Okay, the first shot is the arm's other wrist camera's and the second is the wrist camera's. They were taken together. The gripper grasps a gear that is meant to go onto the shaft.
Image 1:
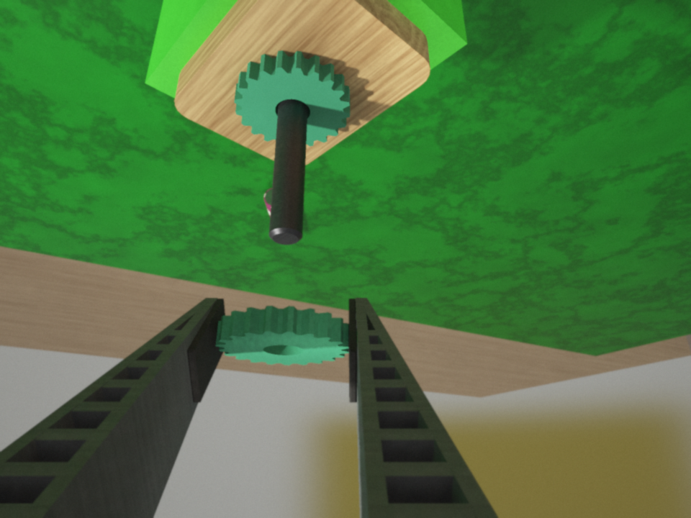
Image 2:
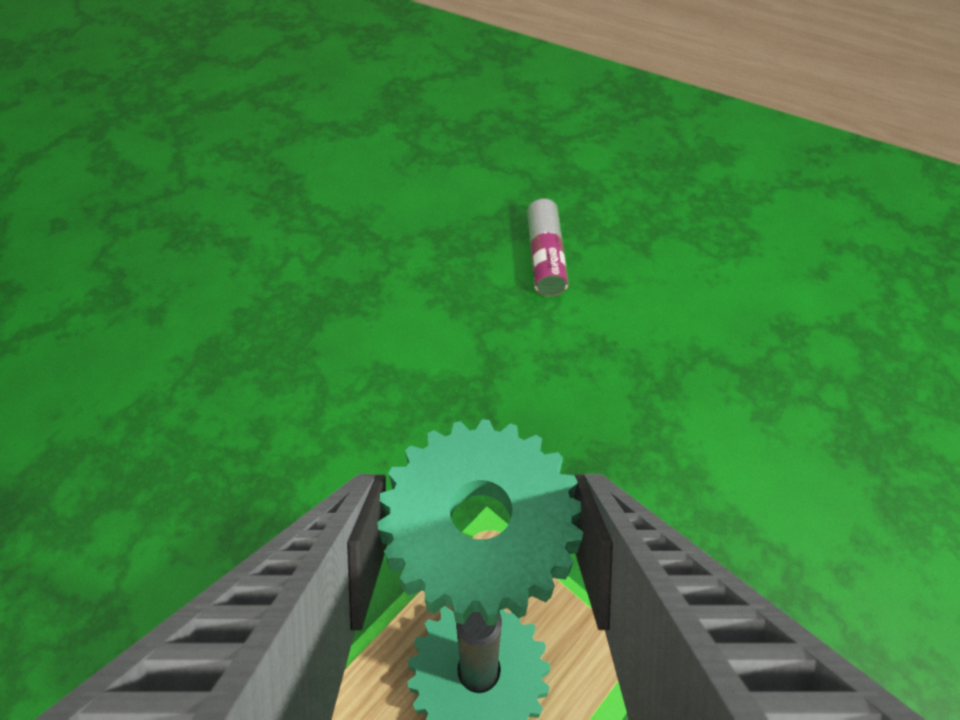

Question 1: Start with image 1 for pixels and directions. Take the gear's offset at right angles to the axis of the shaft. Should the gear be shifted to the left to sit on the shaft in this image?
Yes
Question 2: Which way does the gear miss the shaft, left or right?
right
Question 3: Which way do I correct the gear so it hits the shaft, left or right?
left
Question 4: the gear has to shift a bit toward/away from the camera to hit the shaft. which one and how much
toward, 13 mm
